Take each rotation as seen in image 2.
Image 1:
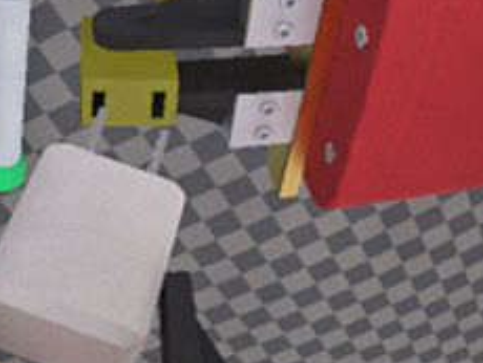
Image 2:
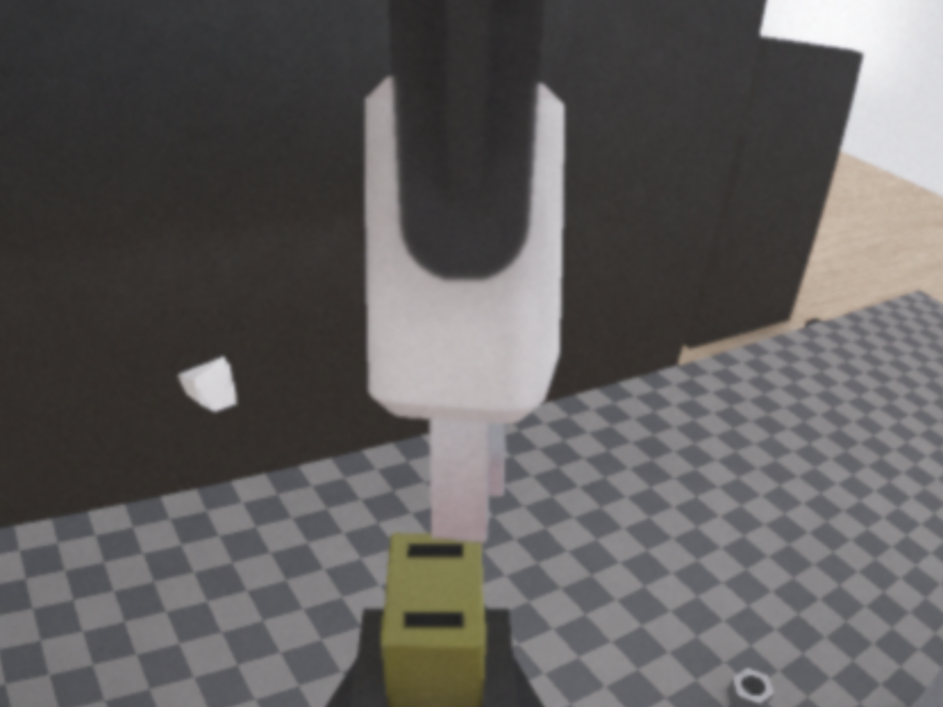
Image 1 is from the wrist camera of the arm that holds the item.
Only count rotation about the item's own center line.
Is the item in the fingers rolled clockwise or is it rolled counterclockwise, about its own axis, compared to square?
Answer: clockwise

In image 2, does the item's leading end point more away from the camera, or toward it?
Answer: away

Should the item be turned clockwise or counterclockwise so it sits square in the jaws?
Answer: counterclockwise
